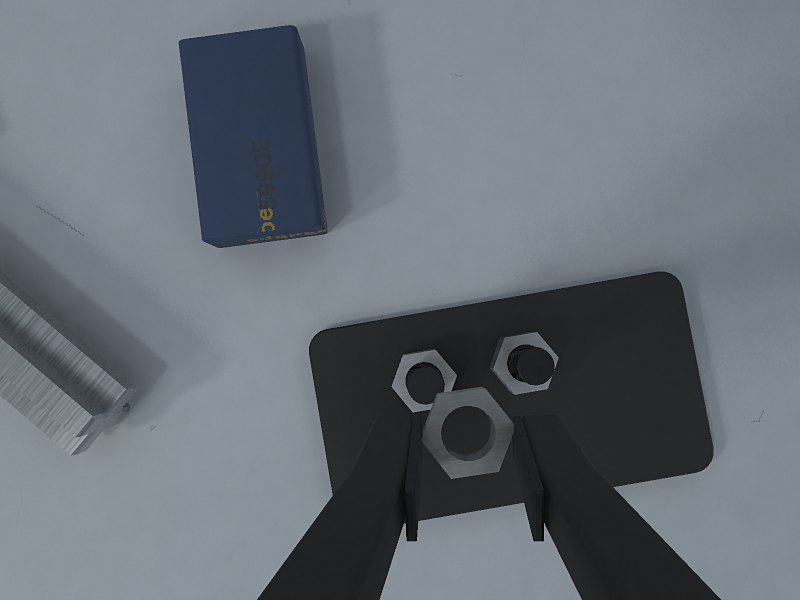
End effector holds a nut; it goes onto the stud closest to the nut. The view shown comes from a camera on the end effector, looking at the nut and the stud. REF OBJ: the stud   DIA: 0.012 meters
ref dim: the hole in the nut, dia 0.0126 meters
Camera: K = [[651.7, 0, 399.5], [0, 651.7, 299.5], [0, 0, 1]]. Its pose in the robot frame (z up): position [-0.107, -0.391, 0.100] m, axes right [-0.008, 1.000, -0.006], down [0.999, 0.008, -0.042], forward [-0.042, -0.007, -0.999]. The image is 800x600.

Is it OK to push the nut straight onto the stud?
No. Tilt the nut's back end 3 deg down in the image, pivoting on its leading end. Move the nut 8.3 mm left and 7.1 mm up in the image. Then slide it straight on.

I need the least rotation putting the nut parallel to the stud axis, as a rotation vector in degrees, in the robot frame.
[-1, 3, 0]

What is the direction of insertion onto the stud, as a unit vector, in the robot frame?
[0.00, 0.00, -1.00]

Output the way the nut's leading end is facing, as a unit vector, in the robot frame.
[0.05, 0.02, -1.00]
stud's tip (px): (425, 385)
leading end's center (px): (465, 428)
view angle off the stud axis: 5 deg
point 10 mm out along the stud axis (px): (427, 388)
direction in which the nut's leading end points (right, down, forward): [0.02, 0.09, 1.00]

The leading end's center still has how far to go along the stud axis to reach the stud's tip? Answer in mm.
Can't tell exactly when looking along the axis: roughly 23 to 44 mm. A look from the side would help.
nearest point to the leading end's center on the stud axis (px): (431, 399)
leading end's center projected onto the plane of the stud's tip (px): (453, 408)
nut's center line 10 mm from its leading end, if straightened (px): (469, 435)
